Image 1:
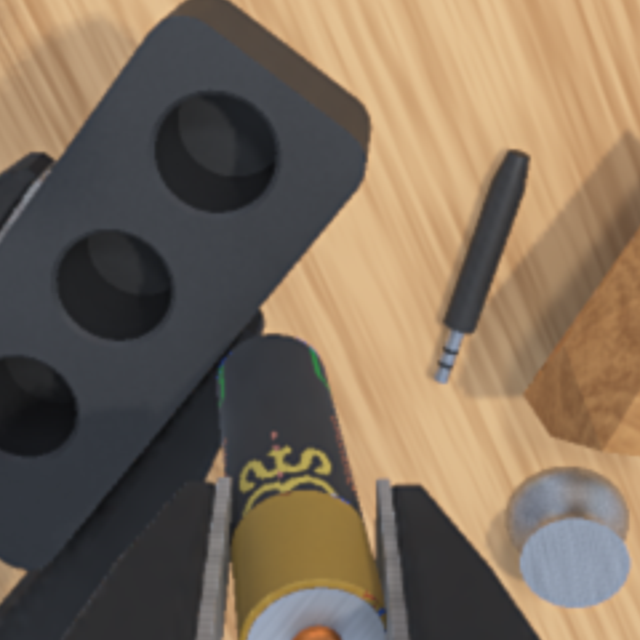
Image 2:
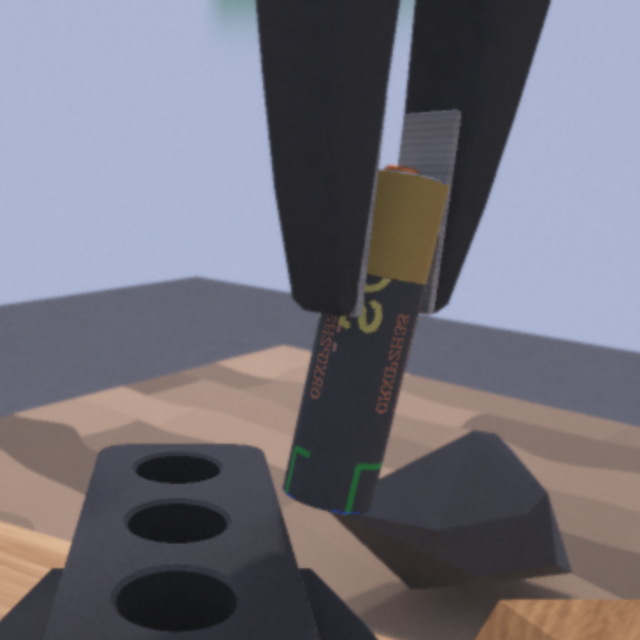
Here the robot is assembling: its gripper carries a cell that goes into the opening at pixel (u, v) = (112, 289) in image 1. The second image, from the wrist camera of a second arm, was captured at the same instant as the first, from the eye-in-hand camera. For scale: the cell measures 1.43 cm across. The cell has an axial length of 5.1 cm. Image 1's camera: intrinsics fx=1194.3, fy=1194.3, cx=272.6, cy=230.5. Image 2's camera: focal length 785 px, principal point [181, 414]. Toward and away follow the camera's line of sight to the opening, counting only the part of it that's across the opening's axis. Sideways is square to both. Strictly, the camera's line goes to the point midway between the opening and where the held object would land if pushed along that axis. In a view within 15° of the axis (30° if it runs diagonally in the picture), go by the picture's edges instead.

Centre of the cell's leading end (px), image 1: [271, 381]
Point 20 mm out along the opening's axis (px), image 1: [71, 354]
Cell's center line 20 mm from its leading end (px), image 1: [285, 465]
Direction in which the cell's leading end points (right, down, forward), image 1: [-0.08, -0.37, 0.93]
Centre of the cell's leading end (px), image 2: [326, 499]
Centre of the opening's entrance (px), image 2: [177, 519]
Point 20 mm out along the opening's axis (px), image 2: [177, 395]
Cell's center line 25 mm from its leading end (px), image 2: [361, 345]
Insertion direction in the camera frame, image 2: [0.00, 0.96, 0.29]
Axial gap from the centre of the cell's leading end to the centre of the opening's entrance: 1.8 mm
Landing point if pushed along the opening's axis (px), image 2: [325, 510]
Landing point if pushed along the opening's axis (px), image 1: [273, 375]

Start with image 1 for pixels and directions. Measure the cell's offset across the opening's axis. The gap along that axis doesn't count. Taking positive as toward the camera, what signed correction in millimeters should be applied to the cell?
+2.5 mm

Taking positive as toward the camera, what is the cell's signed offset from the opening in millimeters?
-2.5 mm

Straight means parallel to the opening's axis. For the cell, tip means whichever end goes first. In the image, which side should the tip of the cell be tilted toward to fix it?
Right

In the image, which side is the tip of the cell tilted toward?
Left

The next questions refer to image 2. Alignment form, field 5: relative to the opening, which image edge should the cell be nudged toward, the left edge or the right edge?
Left edge

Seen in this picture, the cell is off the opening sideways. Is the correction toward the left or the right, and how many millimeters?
Toward the left, 23.2 mm

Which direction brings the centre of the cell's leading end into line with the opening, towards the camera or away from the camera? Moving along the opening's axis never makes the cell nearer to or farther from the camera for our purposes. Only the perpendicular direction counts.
Towards

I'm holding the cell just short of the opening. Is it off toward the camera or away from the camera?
It's off away from the camera.
